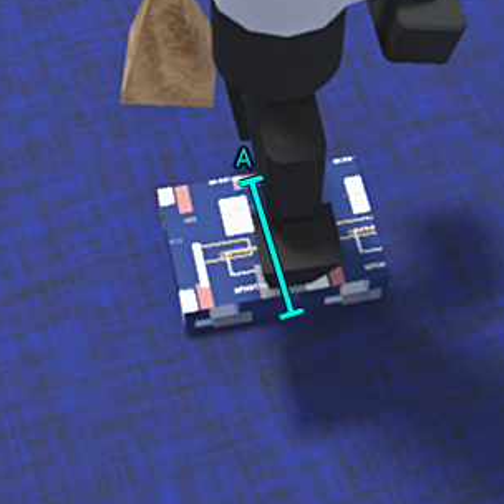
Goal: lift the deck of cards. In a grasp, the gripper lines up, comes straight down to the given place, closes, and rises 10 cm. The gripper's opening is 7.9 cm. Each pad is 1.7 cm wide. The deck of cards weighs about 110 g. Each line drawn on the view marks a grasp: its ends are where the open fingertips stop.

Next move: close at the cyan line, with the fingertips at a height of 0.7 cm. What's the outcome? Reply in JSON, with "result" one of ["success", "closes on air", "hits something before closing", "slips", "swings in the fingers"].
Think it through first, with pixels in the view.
Open fingertips: [251, 180] and [291, 313]
Way in: clear.
The fingers overlap it by 1.3 cm from their tips.
Width at the pads: 7.0 cm
Once gripped, the pads press on it head-on.
Weight: about 110 g
Center of mass: [271, 242], 0.0 cm horizontally from the middle of where it's gripped
The pads can hold that.
Answer: {"result": "success"}
